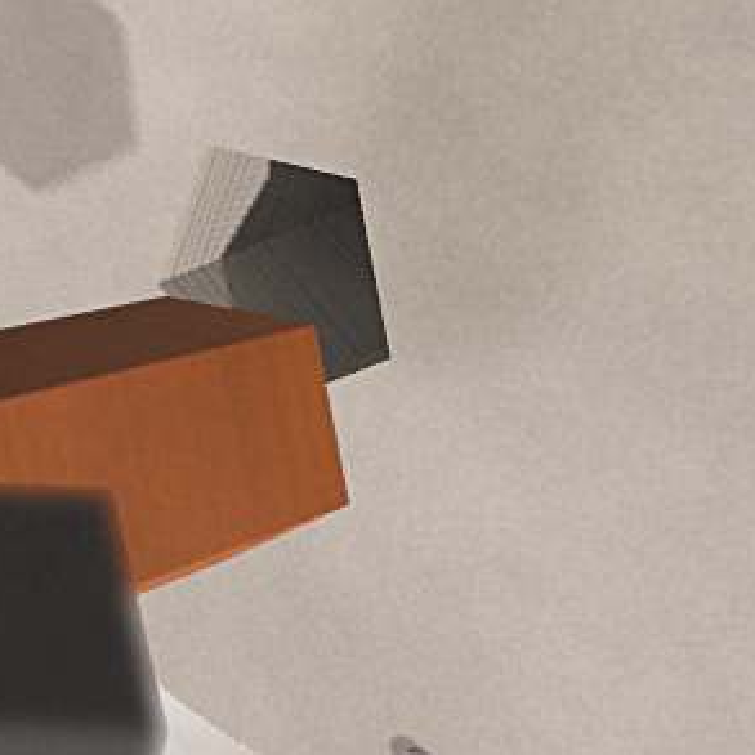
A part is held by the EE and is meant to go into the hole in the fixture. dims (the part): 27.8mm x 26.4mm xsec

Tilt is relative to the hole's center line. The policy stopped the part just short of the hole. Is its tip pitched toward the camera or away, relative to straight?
Its tip is pitched away from the camera.
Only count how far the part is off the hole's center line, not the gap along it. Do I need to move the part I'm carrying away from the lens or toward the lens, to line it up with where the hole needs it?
I need to move it away from the lens.
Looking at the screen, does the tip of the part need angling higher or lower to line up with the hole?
Higher
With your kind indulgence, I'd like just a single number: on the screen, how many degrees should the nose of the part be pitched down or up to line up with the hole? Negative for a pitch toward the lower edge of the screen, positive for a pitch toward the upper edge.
+6°
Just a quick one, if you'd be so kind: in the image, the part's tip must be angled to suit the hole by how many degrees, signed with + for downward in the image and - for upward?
-6°
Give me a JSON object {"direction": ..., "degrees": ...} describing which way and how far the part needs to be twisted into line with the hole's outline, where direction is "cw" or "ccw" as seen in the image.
{"direction": "cw", "degrees": 6}
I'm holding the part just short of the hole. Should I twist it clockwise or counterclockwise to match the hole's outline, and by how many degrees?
Clockwise, 6 degrees.
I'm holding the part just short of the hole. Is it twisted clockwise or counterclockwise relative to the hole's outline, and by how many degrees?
Counterclockwise, 6 degrees.
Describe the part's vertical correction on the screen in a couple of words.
Move it up
